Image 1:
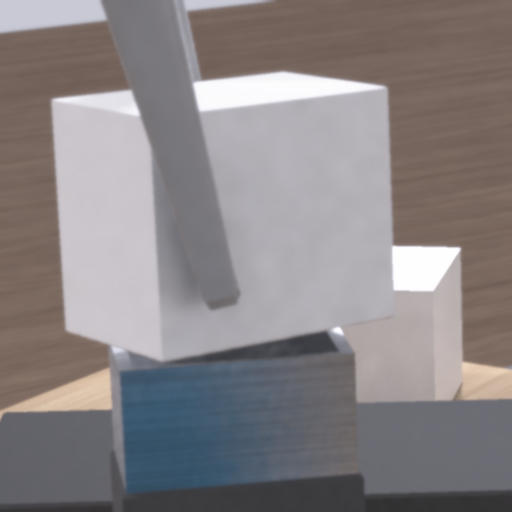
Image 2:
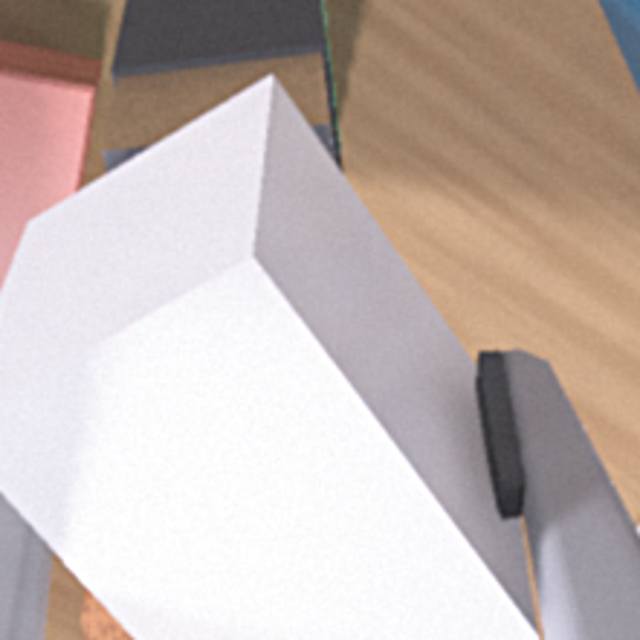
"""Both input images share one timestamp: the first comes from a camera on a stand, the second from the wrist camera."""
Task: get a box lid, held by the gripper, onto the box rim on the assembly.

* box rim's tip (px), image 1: (229, 342)
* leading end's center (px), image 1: (231, 324)
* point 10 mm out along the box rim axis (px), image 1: (226, 273)
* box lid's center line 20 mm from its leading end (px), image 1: (224, 181)
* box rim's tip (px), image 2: (242, 300)
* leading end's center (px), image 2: (273, 314)
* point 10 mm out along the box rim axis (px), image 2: (242, 357)
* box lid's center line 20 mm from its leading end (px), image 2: (262, 442)
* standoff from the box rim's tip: 3 mm
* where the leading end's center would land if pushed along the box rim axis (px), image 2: (272, 295)
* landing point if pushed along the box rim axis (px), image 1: (232, 348)
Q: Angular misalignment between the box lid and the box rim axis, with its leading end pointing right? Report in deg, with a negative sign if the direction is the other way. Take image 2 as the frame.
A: 3.0
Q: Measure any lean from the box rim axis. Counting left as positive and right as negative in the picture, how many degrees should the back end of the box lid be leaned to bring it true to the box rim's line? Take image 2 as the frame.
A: -3.0°
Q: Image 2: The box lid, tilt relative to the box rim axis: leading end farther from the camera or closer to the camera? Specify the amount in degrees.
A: 0.3° closer
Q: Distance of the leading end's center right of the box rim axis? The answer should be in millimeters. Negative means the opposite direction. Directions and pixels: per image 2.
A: 3
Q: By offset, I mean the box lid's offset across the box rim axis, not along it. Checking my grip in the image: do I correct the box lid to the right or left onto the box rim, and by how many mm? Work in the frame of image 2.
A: Left, 3 mm
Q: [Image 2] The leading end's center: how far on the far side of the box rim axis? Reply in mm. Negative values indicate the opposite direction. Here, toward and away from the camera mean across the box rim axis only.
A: 0
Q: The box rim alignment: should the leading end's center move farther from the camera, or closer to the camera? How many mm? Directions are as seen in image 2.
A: 0 mm
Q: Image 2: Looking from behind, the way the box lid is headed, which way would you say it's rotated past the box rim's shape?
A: Counterclockwise.
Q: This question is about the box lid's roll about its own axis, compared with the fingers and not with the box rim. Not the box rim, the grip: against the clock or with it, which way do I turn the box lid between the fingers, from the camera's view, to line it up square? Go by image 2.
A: with
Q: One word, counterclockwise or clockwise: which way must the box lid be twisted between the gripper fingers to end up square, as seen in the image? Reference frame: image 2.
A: clockwise
